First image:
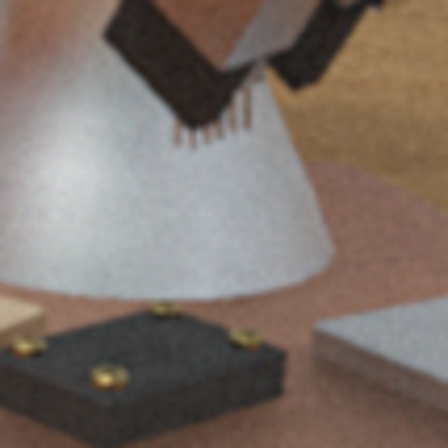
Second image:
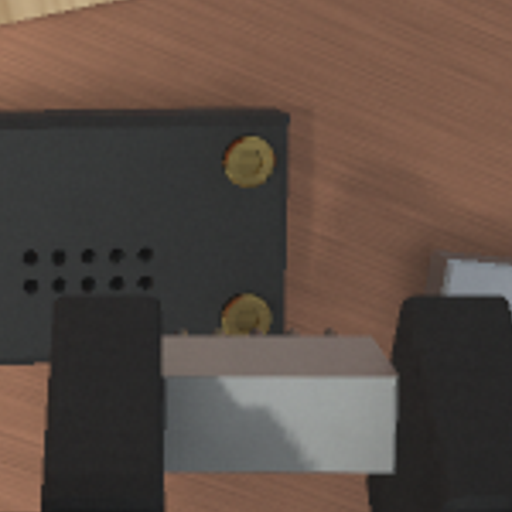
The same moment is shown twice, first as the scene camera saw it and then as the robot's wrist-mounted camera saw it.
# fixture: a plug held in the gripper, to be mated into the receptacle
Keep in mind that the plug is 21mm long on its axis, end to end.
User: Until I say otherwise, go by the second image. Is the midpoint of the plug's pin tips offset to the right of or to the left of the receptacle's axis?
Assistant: Right

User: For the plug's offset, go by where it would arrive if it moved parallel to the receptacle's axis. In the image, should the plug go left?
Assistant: Yes

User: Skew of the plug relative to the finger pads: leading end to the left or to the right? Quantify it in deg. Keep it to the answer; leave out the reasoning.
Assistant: 0 deg

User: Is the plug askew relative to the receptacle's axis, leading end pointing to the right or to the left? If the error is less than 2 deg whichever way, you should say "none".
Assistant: Right

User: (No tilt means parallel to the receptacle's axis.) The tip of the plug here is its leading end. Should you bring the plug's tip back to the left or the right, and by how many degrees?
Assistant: The left, 8°

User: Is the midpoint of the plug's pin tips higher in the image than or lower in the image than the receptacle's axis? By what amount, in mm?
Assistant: 0.2 mm higher
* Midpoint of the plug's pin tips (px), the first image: (212, 137)
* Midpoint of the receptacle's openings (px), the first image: (147, 354)
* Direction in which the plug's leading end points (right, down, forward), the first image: [0.06, 0.91, 0.40]
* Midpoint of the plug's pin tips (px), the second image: (255, 353)
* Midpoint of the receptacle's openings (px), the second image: (88, 270)
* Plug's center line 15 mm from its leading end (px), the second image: (271, 401)
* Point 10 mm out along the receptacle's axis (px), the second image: (97, 289)
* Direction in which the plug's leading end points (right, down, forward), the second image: [0.00, -0.18, 0.98]
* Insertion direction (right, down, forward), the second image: [-0.13, -0.19, 0.97]
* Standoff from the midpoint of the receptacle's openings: 38.5 mm
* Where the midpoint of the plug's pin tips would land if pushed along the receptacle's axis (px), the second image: (185, 266)
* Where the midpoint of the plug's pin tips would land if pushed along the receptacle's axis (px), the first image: (191, 341)

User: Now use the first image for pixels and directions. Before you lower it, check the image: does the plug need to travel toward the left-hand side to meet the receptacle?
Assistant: Yes

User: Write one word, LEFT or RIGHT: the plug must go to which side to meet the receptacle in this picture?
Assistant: LEFT
